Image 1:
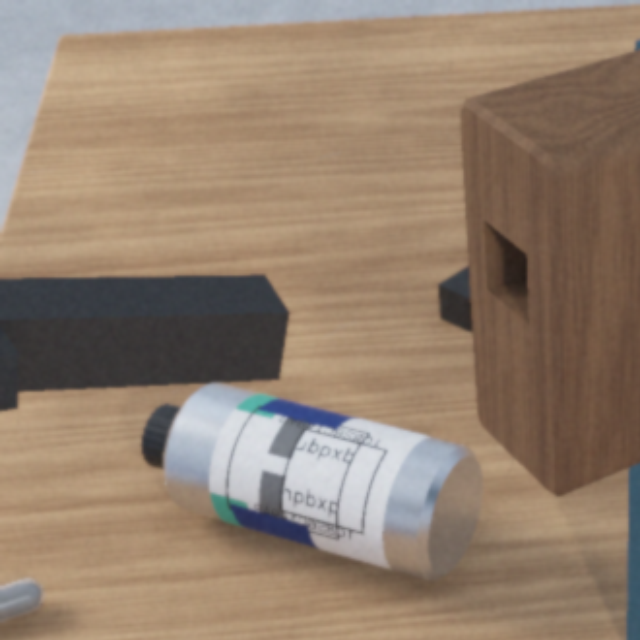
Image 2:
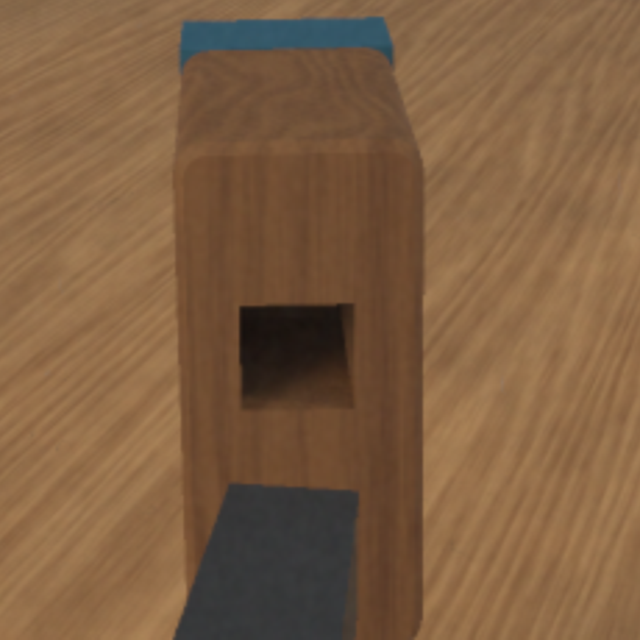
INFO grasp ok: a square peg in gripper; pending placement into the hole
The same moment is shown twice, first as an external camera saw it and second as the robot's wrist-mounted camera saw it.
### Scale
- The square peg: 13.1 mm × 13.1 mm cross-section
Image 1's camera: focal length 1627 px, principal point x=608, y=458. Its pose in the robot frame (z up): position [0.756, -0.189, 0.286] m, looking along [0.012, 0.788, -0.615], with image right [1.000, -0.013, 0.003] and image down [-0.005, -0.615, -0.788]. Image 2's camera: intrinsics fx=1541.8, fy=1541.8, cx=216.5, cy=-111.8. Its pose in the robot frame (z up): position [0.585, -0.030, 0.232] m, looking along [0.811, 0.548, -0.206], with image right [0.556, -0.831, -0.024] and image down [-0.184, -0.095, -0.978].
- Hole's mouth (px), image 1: x=506, y=272
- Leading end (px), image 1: x=272, y=327
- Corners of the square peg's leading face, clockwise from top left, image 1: x=265, y=274, x=289, y=312, x=279, y=380, x=255, y=341
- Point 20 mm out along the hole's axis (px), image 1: x=409, y=305
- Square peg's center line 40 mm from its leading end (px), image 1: x=26, y=334
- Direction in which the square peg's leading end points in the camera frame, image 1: [0.86, -0.07, 0.51]
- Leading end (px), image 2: x=292, y=552
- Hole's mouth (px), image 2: x=297, y=357
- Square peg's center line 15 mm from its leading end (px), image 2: x=279, y=614
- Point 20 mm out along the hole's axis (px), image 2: x=305, y=444
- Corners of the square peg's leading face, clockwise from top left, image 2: x=229, y=482, x=358, y=490, x=356, y=623, x=227, y=614
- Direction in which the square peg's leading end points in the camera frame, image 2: [0.13, 0.05, 0.99]
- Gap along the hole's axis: 44.7 mm
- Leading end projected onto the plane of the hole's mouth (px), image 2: x=278, y=335
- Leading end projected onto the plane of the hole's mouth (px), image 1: x=498, y=251
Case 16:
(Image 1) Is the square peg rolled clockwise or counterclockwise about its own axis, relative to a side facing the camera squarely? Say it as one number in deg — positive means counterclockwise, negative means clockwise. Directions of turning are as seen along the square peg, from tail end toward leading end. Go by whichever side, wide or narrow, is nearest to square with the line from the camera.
-30
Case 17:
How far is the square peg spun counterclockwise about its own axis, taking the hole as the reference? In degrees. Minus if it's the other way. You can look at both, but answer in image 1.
-1
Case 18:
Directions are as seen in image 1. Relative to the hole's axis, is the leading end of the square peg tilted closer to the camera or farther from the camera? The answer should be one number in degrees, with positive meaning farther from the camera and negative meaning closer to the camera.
3
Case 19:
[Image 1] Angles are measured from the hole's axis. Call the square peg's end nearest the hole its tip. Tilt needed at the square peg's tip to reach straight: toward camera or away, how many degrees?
Toward, 3°
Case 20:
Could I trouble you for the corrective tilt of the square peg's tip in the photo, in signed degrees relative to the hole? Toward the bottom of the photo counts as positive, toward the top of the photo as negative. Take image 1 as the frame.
-16°
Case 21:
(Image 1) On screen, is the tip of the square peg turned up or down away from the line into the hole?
down
